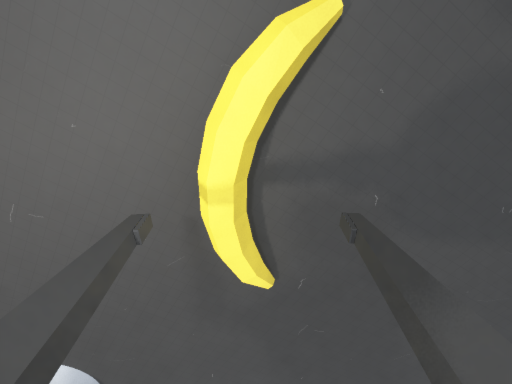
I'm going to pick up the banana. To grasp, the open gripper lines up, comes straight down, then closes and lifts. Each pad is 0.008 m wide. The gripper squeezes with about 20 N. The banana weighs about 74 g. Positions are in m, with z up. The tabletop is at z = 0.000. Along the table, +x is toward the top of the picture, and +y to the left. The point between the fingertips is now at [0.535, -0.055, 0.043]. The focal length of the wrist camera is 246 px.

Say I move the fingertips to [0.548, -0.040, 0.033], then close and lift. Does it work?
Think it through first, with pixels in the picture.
Open fingertips: [122, 187] and [306, 186]
Their height above the table: 0.033 m
Way in: clear.
Between the pads: nothing. They close 0.008 m short of it.
Answer: No.
